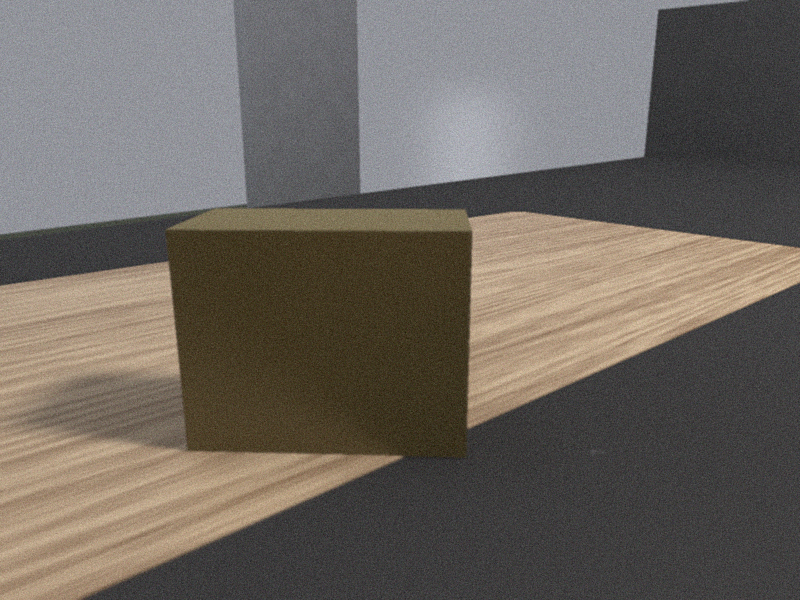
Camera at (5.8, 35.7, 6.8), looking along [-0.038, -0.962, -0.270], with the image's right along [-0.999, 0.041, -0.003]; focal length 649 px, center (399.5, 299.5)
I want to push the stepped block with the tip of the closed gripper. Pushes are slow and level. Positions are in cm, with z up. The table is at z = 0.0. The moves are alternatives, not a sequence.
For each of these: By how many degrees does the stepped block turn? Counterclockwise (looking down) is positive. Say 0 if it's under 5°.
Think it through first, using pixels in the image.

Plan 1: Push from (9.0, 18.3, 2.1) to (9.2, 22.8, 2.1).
Center of mass: (352, 315)
Path: (261, 295) to (216, 353)
Looking along the push, its line passes 2.5 cm right of the center of mass.
Pushing on the right turns it counterclockwise.
Answer: 31

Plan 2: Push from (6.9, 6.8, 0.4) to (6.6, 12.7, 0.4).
Center of mass: (352, 315)
Path: (350, 263) to (355, 298)
Looking along the push, its line passes 0.3 cm left of the center of mass.
That leaves almost no lever to turn it.
Answer: 0

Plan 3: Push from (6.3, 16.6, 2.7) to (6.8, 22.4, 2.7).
Center of mass: (352, 315)
Path: (358, 259) to (328, 318)
The line of the push goes through the center of mass.
That leaves almost no lever to turn it.
Answer: 0

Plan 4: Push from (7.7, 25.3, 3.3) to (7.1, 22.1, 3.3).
Center of mass: (352, 315)
Path: (264, 337) to (318, 287)
Looking along the push, its line passes 0.1 cm right of the center of mass.
That leaves almost no lever to turn it.
Answer: 0

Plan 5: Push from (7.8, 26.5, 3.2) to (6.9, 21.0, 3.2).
Center of mass: (352, 315)
Path: (245, 366) to (330, 278)
Looking along the push, its line passes 0.1 cm right of the center of mass.
That leaves almost no lever to turn it.
Answer: 0

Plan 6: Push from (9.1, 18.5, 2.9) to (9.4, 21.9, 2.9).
Center of mass: (352, 315)
Path: (252, 268) to (210, 303)
Looking along the push, its line passes 2.6 cm right of the center of mass.
Pushing on the right turns it counterclockwise.
Answer: 24
